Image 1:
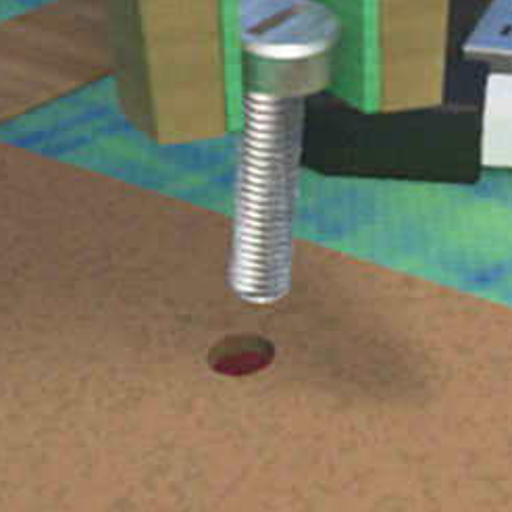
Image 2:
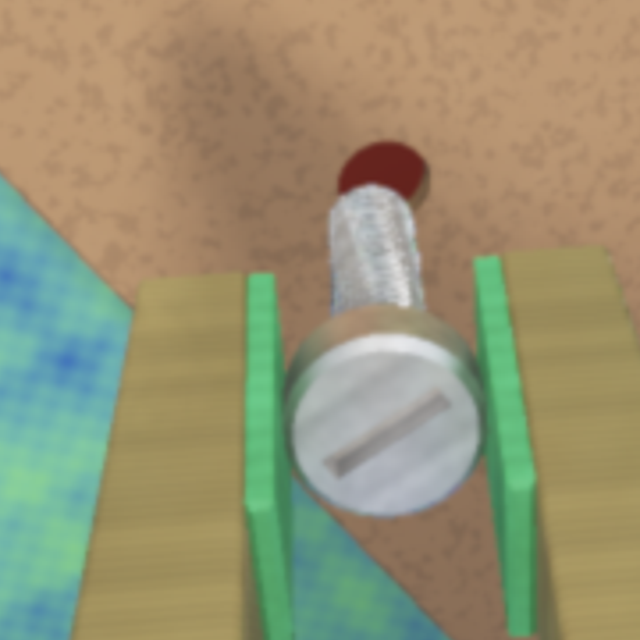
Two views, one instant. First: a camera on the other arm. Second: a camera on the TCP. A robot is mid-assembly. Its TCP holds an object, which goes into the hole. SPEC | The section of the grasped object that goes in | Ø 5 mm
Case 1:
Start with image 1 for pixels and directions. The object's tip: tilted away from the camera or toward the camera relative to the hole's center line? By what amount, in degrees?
away, 2 deg
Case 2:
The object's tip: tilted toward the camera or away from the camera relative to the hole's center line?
away
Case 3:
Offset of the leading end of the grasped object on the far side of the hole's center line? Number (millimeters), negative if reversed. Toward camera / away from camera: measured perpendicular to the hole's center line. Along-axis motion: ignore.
-1
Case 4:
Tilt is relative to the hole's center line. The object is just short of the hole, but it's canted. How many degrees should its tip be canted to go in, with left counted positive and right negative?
-9°
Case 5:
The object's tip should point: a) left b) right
b
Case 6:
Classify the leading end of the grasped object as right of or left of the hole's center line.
right
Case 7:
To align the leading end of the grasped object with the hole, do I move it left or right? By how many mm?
left, 2 mm
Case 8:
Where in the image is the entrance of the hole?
(240, 354)
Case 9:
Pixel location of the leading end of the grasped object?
(259, 286)
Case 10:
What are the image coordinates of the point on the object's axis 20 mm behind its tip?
(274, 69)
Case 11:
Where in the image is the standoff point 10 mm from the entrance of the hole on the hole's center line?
(227, 257)
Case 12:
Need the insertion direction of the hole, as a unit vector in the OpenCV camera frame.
[0.09, 0.80, 0.59]
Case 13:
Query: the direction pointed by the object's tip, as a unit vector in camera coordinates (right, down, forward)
[-0.07, 0.79, 0.61]
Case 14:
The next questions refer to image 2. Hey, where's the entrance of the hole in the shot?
(384, 183)
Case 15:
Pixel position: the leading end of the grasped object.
(371, 223)
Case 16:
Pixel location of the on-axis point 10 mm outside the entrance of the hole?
(415, 259)
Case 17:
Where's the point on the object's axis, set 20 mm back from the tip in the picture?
(383, 389)
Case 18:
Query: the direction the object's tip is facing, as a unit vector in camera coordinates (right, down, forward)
[-0.07, -0.36, 0.93]
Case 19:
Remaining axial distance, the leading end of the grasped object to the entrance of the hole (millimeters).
7 mm
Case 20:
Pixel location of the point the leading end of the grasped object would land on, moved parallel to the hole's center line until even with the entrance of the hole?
(351, 170)
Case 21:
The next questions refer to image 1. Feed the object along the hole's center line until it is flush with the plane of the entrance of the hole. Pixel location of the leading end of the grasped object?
(267, 355)
